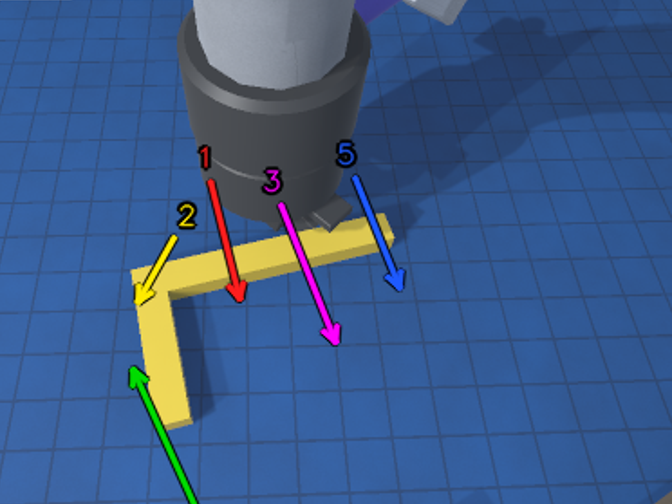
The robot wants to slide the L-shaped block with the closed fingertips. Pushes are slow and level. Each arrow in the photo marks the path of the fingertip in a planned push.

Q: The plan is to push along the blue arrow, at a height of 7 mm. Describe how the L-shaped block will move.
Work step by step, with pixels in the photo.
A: The push goes from [355, 177] to [399, 287].
In the photo, it goes mostly down.
The center of mass is at [235, 288].
The push's line passes right of the center of mass.
Pushing down, right of the center of mass, turns it clockwise.
Answer: It slides, and turns clockwise by about 25° (seen from above).
